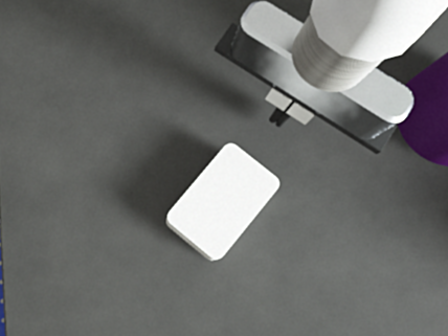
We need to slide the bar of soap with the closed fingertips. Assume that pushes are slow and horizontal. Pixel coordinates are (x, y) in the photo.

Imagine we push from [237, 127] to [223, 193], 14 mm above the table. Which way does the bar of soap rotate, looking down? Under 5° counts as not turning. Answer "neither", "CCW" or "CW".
neither
